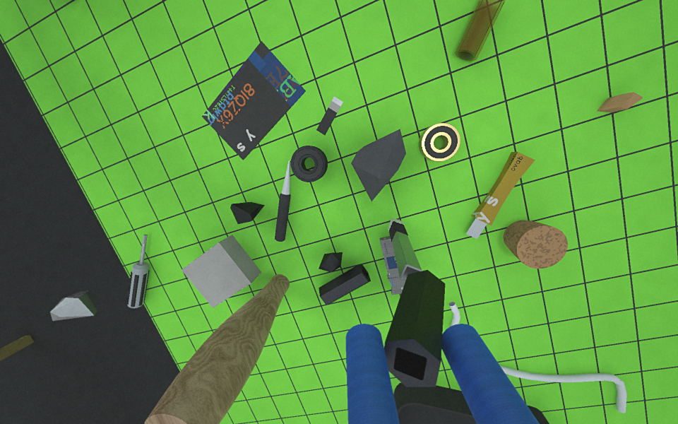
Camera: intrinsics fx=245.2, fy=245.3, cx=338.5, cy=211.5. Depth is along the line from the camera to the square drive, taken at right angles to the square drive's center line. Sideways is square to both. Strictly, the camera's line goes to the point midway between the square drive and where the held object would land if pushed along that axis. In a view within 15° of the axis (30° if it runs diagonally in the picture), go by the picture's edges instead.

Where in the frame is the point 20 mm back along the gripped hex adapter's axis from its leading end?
(419, 311)
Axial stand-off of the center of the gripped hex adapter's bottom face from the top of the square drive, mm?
10.4 mm
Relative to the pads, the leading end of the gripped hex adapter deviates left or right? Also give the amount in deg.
24° right
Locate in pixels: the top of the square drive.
(411, 275)
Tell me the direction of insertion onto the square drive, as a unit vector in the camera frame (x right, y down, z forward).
[0.13, -0.24, 0.96]
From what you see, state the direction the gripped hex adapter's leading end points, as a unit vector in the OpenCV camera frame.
[0.41, -0.26, 0.88]
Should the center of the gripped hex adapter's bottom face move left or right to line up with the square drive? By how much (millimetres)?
4.5 mm left
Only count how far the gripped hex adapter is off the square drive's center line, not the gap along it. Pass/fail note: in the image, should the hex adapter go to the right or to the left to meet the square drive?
To the left
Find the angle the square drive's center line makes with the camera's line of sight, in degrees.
29
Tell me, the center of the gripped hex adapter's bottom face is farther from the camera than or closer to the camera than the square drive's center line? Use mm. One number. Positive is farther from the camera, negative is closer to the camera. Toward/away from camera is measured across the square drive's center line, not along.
2.8
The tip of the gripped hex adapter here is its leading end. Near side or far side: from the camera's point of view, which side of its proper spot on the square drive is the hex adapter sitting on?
Far side
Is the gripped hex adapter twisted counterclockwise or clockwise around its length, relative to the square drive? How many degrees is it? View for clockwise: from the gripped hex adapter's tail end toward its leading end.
16° counterclockwise
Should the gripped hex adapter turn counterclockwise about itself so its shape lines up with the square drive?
No
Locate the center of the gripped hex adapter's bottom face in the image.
(424, 287)
